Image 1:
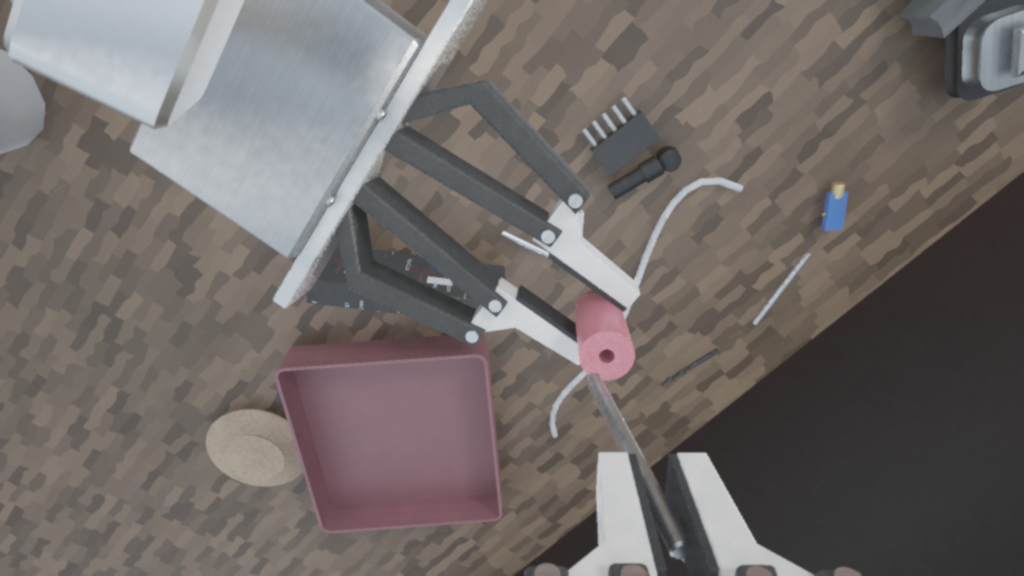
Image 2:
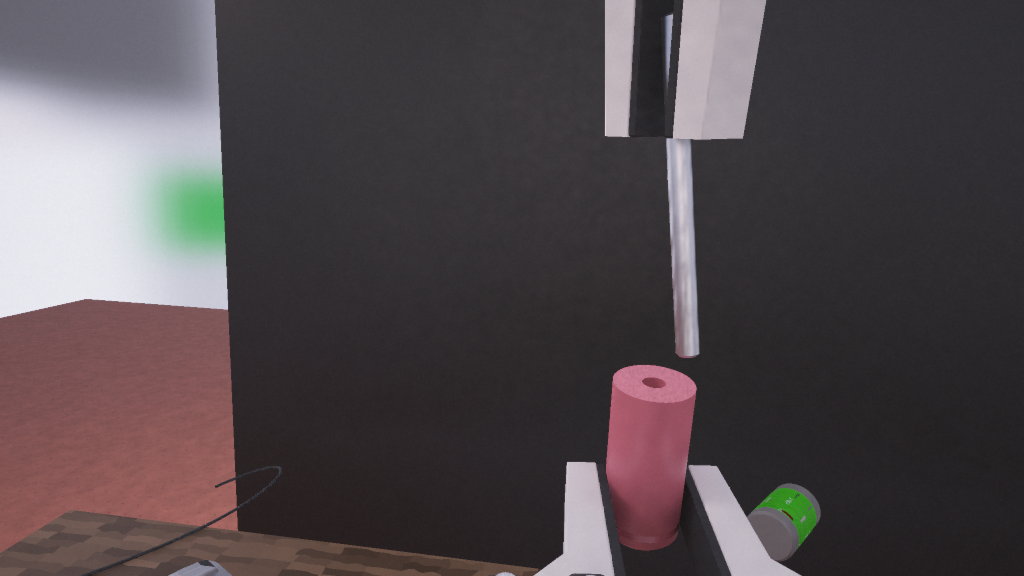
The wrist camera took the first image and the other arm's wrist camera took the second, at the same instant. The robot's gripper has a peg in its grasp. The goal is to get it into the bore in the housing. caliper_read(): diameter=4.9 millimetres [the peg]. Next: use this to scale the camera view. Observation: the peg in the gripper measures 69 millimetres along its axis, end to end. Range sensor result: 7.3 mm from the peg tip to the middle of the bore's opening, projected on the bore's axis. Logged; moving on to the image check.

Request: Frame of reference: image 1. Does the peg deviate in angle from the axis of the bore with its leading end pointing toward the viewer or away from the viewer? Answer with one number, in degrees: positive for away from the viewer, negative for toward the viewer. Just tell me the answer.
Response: -3

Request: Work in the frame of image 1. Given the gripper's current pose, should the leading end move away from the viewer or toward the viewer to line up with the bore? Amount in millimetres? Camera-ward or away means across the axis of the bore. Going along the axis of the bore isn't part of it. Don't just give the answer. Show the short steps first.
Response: Image 1: leading end at (592, 378), bore at (606, 356)
Image 2: leading end at (687, 355), bore at (654, 382)
Let g be the gap along the axis, d the offset away from image 1's camera, and s the offset to the right in image 1
s ≈ -5.4 mm
In image 1 it looks 6.1 mm out along the axis: 0.48 g + 0.88 d + 0.03 s = 6.1
In image 2 it looks 6.6 mm out along the axis: 0.9 g + 0.38 d + 0.22 s = 6.6
Solving: g = 7.3 mm, d = 3.1 mm
So: 3.1 mm toward

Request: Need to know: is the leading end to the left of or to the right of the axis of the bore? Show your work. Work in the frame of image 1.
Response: Leading end at (592, 378), bore at (606, 356)
Gap along the axis ≈ 7.3 mm
Pushed straight in, it lands at (591, 367)
Its miss has a component of 17.0 px to the left
Scale that way ≈ 3.13 px/mm
Offset = 17.0 / 3.13 = 5.4 mm
So: Left

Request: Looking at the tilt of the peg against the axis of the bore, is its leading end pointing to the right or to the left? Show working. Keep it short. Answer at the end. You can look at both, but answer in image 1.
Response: Leading end at (592, 378)
50 mm back along its center line: (649, 489)
If it were straight, that would be at (607, 488)
The difference has a component of 41.9 px to the right
At about 4.36 px/mm, that's 41.9 / 4.36 = 9.6 mm
Its back end leans asin(9.6 / 50) = 11° that way, so its leading end points to the left
So: Left
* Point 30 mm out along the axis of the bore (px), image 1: (616, 408)
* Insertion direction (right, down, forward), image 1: [0.06, -0.36, 0.93]
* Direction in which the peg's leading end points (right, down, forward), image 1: [-0.14, -0.37, 0.92]
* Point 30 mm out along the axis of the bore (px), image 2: (667, 248)
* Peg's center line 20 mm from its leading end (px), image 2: (683, 261)
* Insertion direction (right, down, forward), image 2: [-0.02, 0.95, 0.31]
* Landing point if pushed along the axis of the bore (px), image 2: (684, 386)

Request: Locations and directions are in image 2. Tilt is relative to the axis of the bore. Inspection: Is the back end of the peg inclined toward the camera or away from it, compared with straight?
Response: The back end is inclined 8° away from the camera.

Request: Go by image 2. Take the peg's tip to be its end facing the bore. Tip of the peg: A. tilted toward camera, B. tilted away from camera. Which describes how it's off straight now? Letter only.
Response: A
